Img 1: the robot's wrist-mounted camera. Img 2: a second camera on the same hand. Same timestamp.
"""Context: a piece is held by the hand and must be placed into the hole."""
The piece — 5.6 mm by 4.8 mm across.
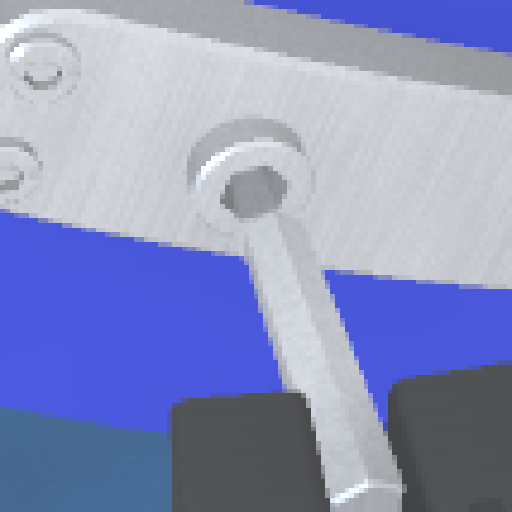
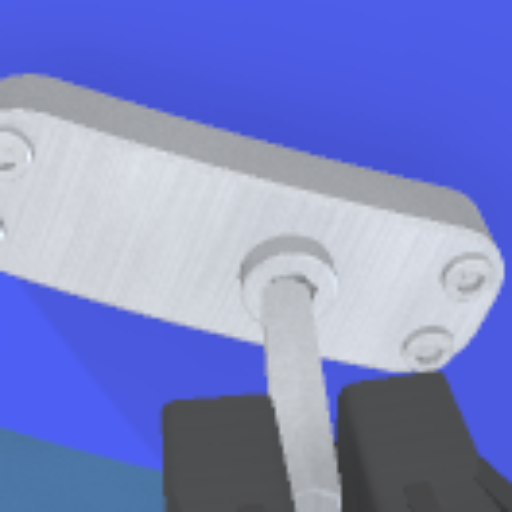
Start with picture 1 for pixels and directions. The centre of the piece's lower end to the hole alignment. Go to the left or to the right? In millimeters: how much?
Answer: Left, 0.3 mm
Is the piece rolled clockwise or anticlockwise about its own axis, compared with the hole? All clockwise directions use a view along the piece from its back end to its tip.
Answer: Anticlockwise
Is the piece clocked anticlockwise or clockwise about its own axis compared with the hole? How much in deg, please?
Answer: Anticlockwise, 21°
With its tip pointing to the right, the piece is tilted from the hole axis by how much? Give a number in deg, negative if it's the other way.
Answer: 0
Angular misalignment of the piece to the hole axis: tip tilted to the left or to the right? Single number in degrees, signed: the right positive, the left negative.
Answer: 0
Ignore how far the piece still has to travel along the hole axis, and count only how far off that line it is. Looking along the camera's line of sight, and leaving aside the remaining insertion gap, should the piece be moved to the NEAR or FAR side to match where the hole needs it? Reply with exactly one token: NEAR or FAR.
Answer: NEAR
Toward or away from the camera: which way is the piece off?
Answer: Away from the camera
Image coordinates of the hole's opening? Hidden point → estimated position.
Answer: (254, 192)
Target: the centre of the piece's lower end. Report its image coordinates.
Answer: (272, 234)
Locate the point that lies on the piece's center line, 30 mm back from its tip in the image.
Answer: (361, 491)
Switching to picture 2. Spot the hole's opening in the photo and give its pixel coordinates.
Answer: (289, 294)
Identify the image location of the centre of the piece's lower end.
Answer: (284, 296)
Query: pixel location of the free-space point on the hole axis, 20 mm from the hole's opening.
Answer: (305, 412)
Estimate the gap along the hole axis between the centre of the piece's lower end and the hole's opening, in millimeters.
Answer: 3.4 mm
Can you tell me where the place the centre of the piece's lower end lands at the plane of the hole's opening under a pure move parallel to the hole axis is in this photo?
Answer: (282, 278)
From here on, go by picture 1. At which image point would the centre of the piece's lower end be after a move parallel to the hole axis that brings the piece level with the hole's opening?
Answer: (264, 211)
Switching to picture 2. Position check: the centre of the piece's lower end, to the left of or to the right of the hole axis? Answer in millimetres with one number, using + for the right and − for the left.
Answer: -0.6
